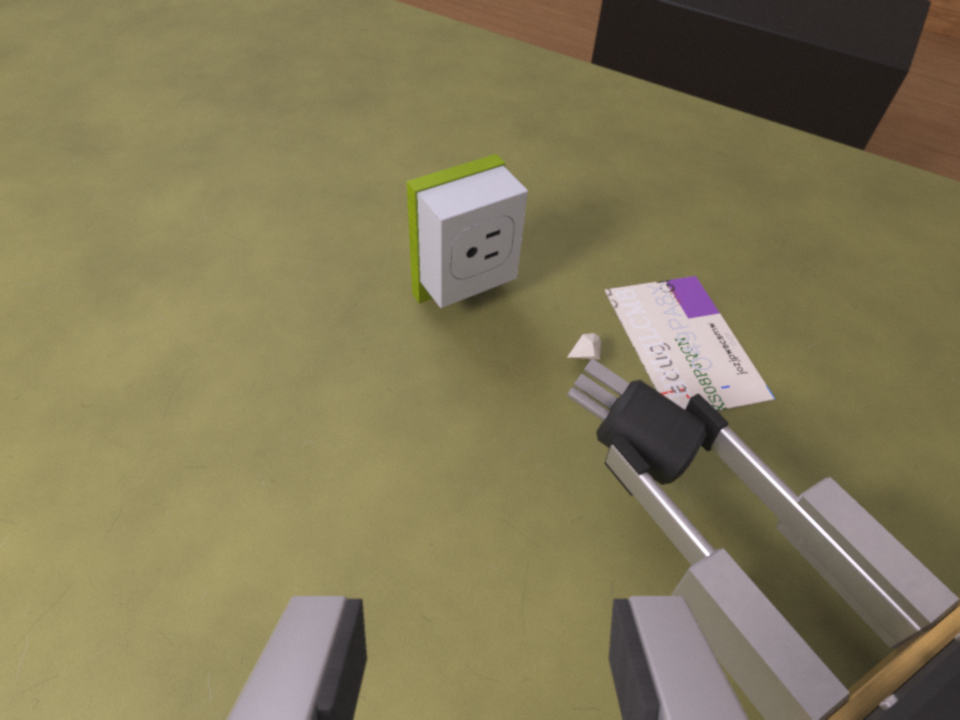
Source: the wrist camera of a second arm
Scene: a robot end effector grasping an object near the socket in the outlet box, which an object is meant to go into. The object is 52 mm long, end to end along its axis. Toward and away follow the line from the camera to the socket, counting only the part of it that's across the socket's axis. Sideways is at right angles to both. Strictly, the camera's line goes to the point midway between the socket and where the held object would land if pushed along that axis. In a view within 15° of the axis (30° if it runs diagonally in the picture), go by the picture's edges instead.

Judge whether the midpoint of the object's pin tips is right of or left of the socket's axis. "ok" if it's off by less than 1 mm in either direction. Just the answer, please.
Left
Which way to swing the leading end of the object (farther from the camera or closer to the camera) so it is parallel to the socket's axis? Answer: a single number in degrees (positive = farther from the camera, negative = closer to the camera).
+25
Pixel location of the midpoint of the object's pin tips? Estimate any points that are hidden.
x=576, y=380
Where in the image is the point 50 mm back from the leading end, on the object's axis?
x=683, y=454
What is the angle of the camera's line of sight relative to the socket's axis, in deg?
51°
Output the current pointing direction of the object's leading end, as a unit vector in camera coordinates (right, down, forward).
[-0.81, -0.57, 0.13]
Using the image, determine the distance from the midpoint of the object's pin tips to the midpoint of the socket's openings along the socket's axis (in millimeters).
82.4 mm
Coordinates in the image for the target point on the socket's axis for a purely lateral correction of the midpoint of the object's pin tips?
x=589, y=371
